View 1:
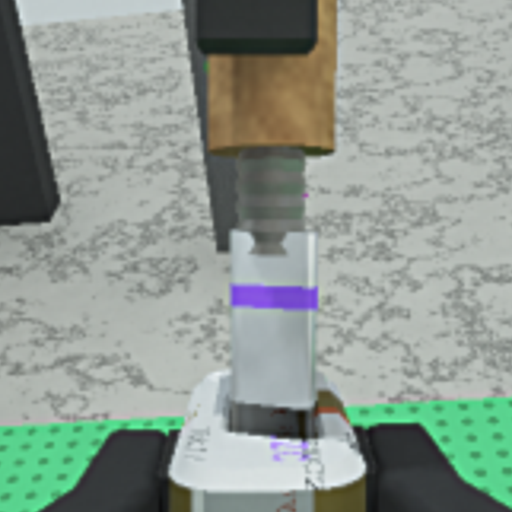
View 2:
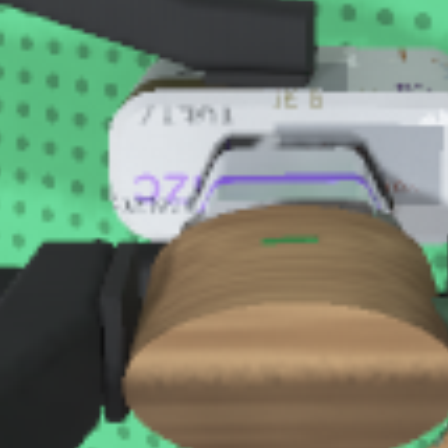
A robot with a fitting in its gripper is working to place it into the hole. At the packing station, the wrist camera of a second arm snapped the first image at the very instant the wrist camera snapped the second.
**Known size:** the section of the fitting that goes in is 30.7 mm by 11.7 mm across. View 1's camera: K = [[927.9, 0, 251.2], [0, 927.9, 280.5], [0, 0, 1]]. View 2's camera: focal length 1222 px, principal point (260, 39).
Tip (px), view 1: (270, 388)
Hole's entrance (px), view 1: (270, 409)
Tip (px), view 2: (289, 182)
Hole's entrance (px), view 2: (293, 176)
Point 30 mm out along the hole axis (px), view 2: (284, 243)
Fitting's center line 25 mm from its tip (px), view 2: (290, 244)
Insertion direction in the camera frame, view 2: [0.06, -0.19, 0.98]
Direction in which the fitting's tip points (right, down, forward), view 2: [0.02, -0.22, 0.98]
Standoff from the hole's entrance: 3 mm
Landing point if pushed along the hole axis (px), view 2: (290, 176)
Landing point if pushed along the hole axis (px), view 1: (270, 410)
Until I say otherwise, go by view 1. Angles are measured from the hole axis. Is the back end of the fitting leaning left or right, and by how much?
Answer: Right, 2°
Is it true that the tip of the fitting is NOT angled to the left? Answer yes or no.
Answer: no
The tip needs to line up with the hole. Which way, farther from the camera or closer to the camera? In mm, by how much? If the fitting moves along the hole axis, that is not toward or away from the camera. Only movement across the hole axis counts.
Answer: 0 mm
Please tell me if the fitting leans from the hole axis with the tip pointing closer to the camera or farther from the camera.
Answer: Closer
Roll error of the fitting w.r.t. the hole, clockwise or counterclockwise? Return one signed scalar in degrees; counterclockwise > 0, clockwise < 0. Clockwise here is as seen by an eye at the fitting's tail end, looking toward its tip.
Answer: +1
